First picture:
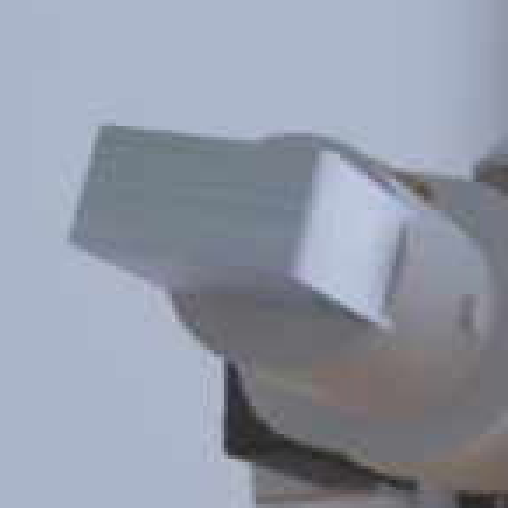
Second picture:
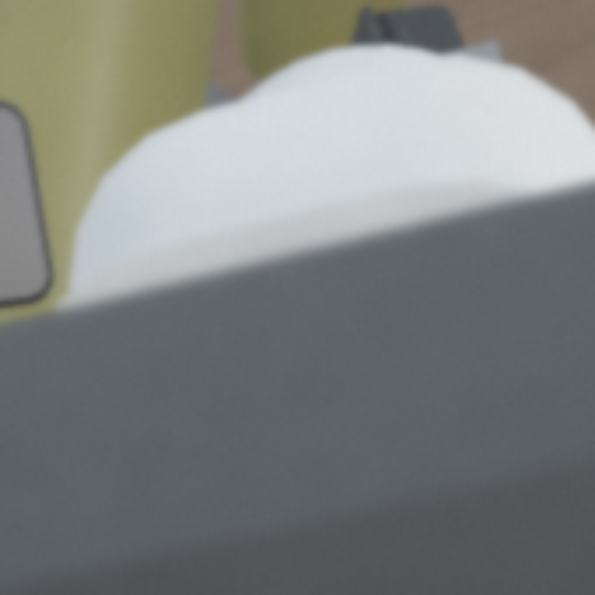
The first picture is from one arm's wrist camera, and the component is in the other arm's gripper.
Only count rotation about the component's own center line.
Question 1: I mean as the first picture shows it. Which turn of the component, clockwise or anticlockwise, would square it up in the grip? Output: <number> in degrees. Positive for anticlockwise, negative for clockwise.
15

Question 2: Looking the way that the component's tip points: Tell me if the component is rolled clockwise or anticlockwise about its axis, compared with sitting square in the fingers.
anticlockwise

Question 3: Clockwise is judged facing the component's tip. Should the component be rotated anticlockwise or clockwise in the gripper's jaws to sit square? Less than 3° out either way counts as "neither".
anticlockwise

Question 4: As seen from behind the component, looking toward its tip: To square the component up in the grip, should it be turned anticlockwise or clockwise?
clockwise
